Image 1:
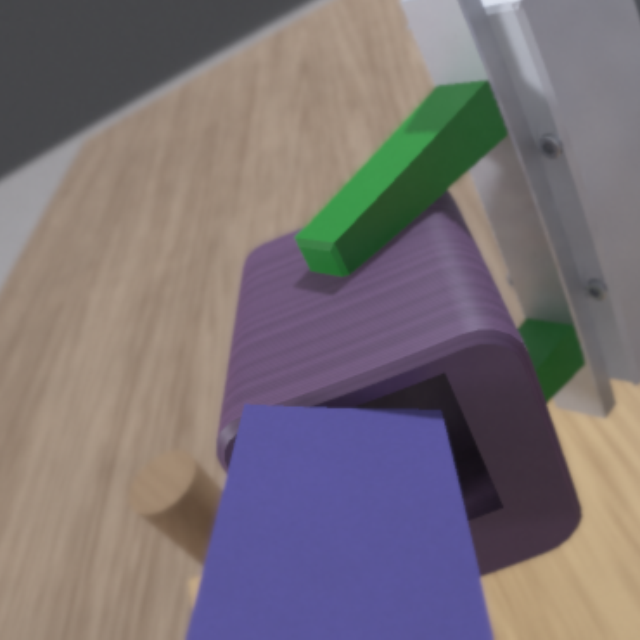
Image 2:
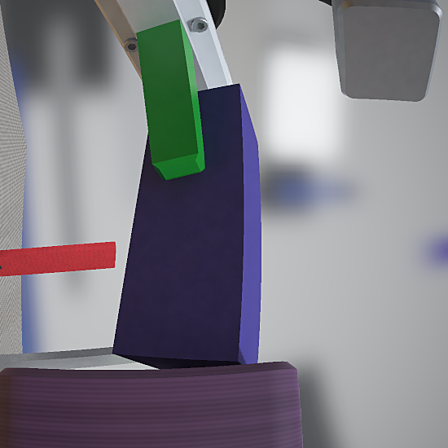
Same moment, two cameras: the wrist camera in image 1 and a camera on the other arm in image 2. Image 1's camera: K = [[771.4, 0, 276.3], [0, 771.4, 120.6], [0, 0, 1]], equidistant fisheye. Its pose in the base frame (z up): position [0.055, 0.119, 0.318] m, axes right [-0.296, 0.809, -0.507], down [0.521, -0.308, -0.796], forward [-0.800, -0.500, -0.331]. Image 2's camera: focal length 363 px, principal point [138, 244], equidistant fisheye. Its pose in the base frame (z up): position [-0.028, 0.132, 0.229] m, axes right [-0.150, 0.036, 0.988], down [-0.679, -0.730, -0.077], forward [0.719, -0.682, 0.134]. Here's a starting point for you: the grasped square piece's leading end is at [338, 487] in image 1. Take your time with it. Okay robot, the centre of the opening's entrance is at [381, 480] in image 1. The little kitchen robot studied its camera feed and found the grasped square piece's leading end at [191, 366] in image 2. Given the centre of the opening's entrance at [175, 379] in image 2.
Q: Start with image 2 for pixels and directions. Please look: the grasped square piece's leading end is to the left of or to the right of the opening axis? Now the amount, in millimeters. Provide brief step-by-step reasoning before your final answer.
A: Leading end at [191, 366], opening at [175, 379]
Gap along the axis ≈ 2.9 mm
Pushed straight in, it lands at [191, 380]
Its miss has a component of 16.4 px to the right
Scale that way ≈ 5.06 px/mm
Offset = 16.4 / 5.06 = 3.2 mm
So: 3.2 mm right
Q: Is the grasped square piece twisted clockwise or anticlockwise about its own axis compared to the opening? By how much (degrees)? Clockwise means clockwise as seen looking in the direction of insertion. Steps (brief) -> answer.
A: Across its leading end, its midline runs from [139, 362] to [248, 369]
Matched to the opening, that would run from [133, 359] to [247, 371]
So it's rolled about 25° clockwise
So: 25° clockwise
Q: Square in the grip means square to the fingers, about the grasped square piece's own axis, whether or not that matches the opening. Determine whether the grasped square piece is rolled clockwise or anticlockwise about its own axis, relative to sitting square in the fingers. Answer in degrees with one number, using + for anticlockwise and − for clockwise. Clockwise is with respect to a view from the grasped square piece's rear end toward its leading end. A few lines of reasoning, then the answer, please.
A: Across its leading end, its midline runs from [139, 362] to [248, 369]
Square in the fingers, that would run from [137, 362] to [249, 369]
So it's rolled about 3° clockwise
So: -3
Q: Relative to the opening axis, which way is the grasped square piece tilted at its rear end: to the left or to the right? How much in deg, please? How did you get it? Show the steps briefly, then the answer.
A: Leading end at [191, 366]
50 mm back along its center line: [206, 166]
If it were straight, that would be at [176, 166]
The difference has a component of 29.9 px to the right
At about 3.83 px/mm, that's 29.9 / 3.83 = 7.8 mm
Its rear end leans asin(7.8 / 50) = 9° that way, so its leading end points to the left
So: 9° right
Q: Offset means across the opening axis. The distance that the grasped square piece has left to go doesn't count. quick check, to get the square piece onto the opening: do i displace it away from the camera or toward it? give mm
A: toward the camera, 5.1 mm
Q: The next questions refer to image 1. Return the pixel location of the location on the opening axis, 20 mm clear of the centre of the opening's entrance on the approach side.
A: [395, 594]
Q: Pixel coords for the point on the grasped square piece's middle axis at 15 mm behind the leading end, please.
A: [337, 561]
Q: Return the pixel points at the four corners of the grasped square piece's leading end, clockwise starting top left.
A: [244, 403], [441, 409], [422, 558], [245, 552]
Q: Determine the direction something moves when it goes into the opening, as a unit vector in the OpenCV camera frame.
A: [0.03, -0.28, 0.96]
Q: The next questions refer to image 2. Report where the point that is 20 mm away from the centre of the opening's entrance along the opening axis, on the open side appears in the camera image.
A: [171, 281]
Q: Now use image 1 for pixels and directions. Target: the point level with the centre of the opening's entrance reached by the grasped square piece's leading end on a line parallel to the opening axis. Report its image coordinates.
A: [337, 473]
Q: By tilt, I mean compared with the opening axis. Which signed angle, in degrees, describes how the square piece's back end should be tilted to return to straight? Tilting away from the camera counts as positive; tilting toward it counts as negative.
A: +9°
